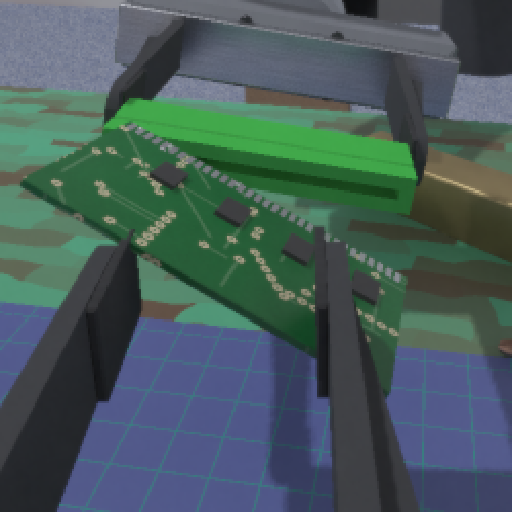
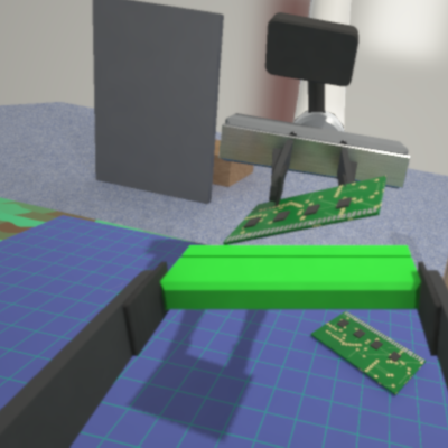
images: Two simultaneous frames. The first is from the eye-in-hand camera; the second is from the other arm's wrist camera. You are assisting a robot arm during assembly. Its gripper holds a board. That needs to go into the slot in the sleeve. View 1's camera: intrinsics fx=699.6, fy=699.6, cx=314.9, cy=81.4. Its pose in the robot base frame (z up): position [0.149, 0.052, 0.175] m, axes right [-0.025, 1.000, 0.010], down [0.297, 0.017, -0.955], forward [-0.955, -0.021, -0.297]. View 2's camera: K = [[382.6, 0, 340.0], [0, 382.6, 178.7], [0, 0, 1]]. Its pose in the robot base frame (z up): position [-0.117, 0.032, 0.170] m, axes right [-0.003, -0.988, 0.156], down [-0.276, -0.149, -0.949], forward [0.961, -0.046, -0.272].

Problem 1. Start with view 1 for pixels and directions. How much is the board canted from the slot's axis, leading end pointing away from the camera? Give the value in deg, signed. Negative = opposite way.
3
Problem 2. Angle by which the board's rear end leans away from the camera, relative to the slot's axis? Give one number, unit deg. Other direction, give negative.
-3
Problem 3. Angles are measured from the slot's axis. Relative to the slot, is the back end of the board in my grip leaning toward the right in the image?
No
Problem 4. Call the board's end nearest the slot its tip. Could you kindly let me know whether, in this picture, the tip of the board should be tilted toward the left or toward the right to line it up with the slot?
The tip should be tilted toward the left.
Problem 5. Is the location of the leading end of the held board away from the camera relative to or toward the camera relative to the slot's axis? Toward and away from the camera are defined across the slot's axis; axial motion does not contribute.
Toward
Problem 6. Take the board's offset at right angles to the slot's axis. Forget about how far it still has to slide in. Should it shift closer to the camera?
No
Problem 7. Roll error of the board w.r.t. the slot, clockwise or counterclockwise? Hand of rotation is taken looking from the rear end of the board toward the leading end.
Clockwise
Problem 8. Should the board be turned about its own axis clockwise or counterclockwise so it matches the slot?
Counterclockwise
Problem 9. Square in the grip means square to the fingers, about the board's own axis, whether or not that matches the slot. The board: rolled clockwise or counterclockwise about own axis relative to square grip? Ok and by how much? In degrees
Clockwise, 28°
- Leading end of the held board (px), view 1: (264, 200)
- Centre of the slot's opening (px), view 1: (258, 171)
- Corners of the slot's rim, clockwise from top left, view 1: (118, 143), (398, 189), (396, 199), (117, 153)
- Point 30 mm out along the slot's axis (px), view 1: (241, 235)
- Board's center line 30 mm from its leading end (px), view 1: (217, 263)
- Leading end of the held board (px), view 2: (296, 229)
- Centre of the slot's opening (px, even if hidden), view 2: (299, 257)
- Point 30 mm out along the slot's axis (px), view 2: (306, 222)
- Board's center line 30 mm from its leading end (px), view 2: (315, 198)
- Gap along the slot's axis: 18.0 mm
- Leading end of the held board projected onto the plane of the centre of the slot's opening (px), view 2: (290, 252)
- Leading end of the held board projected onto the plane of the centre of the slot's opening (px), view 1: (272, 166)
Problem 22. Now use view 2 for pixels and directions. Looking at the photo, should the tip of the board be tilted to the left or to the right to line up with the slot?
To the right.
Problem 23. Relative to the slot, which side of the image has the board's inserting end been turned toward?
Left
